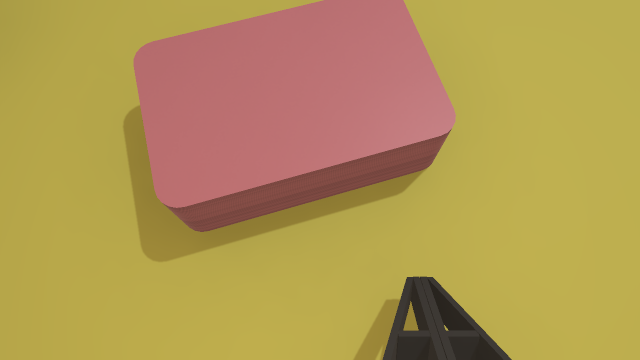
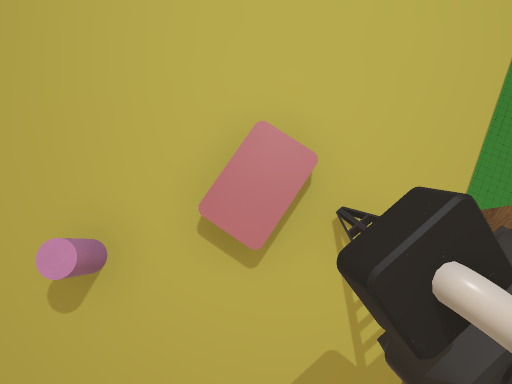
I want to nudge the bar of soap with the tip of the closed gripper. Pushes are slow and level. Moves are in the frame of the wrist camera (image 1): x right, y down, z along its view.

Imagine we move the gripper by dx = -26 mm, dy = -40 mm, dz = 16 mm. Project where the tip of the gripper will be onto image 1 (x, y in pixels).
[323, 149]

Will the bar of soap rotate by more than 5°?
No
